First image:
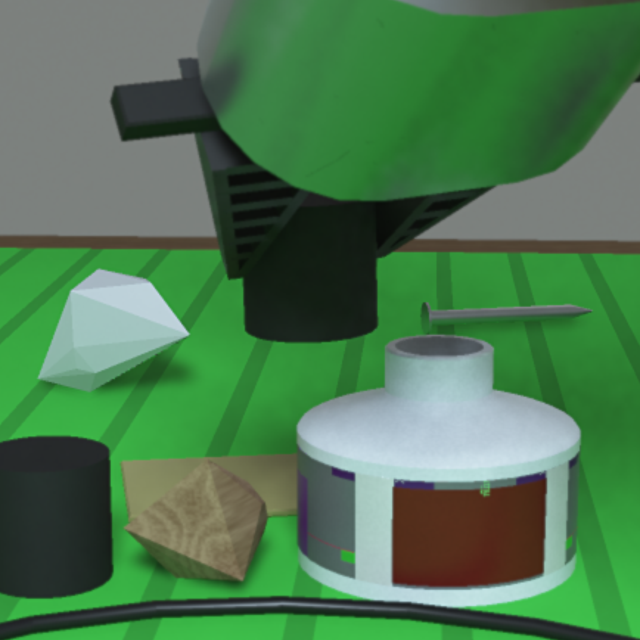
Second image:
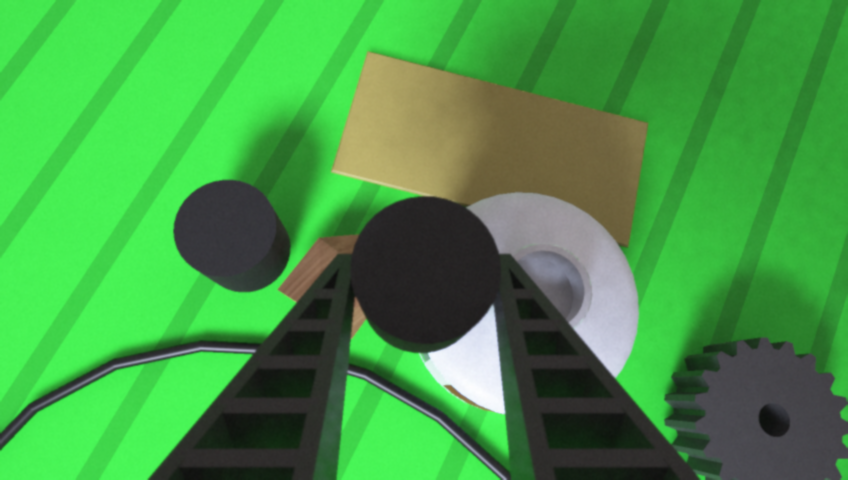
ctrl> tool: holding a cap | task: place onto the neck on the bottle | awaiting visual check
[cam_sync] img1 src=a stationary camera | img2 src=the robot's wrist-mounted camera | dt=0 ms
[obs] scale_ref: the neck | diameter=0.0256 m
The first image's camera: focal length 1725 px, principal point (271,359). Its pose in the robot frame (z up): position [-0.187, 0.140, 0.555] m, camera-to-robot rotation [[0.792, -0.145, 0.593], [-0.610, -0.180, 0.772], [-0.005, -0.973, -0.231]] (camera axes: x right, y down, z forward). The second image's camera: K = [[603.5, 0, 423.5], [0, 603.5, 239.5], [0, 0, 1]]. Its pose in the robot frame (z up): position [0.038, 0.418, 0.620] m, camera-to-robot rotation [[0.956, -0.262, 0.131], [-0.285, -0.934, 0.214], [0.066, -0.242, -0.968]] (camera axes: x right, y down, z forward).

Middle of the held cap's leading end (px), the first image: (311,327)
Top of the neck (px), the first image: (439,346)
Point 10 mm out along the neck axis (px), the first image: (439,304)
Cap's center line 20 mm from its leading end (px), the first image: (308,241)
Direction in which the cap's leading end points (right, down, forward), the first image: [0.03, 0.97, 0.24]
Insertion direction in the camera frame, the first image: [0.01, 0.97, 0.23]
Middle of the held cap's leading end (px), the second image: (421,291)
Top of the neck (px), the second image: (545,289)
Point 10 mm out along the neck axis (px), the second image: (556,282)
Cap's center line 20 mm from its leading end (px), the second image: (424,277)
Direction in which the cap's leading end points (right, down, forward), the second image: [-0.04, 0.25, 0.97]
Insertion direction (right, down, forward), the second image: [-0.07, 0.24, 0.97]
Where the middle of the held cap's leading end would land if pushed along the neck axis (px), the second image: (419,296)
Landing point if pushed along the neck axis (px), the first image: (311,360)
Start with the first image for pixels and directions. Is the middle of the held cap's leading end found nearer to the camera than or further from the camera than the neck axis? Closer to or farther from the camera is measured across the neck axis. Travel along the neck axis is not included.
Nearer
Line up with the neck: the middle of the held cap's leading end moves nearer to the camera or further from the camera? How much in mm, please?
16.1 mm further
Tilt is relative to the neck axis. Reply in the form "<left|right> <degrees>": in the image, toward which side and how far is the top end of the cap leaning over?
left 2
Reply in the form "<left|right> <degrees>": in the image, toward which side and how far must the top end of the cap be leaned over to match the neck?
right 2
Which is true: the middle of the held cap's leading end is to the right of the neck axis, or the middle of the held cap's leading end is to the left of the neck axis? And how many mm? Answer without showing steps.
29.6 mm left
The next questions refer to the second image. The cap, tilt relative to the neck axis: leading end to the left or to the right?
Right
